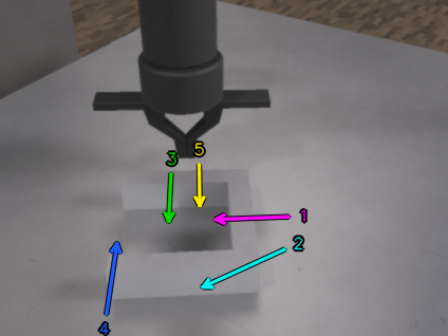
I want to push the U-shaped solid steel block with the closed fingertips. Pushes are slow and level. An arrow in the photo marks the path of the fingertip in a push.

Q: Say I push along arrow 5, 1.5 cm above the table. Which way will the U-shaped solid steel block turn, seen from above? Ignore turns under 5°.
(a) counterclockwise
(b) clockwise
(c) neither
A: c
